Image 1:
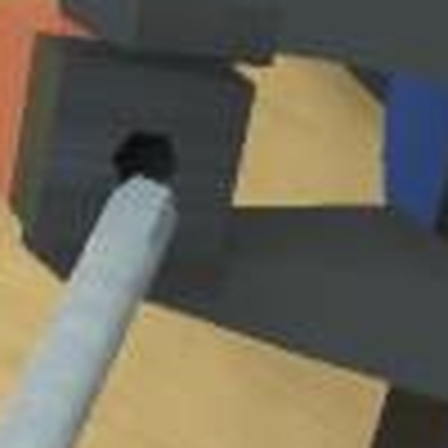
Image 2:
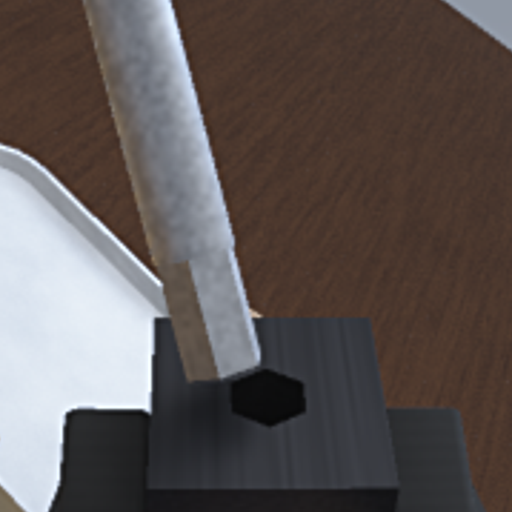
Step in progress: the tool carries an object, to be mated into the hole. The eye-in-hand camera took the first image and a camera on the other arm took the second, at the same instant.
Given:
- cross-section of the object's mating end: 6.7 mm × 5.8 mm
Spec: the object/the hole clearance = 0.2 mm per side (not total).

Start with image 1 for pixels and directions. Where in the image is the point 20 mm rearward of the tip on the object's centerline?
[96, 309]
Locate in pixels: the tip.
[147, 203]
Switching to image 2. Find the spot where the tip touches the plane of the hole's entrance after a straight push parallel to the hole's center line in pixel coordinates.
[225, 396]
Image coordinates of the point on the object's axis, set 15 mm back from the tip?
[178, 193]
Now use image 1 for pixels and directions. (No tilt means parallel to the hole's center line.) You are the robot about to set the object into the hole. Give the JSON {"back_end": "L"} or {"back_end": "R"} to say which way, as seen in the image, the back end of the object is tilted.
{"back_end": "L"}
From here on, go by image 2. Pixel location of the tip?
[226, 373]
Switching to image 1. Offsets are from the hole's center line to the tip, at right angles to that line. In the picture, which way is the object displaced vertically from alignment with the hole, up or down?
Down
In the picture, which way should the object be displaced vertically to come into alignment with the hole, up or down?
Up
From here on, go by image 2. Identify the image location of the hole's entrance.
[268, 397]
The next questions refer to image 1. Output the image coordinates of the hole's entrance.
[145, 161]
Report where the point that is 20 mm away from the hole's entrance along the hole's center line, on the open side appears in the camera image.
[220, 239]
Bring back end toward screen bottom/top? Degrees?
Toward screen top, 15°
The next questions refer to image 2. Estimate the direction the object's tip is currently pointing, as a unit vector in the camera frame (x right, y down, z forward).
[0.26, 0.96, 0.14]
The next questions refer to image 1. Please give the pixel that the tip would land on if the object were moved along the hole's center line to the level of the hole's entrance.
[138, 193]
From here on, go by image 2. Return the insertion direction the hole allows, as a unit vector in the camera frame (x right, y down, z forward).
[0.00, 0.77, 0.63]
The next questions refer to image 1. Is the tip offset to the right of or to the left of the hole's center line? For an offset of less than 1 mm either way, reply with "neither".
neither
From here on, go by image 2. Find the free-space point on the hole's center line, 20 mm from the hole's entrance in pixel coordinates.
[279, 194]
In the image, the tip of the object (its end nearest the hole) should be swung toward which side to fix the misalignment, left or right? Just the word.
left
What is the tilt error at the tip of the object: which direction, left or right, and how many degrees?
Right, 17°
